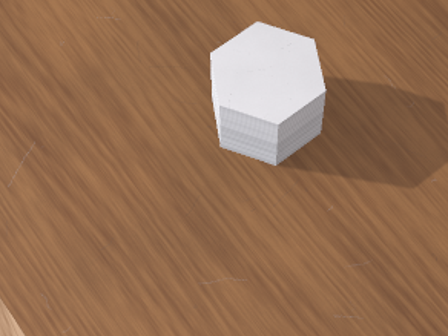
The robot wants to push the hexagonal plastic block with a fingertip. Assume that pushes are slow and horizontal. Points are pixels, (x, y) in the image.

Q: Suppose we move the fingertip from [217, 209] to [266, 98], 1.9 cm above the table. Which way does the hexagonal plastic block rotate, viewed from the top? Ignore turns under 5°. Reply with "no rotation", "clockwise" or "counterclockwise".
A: no rotation
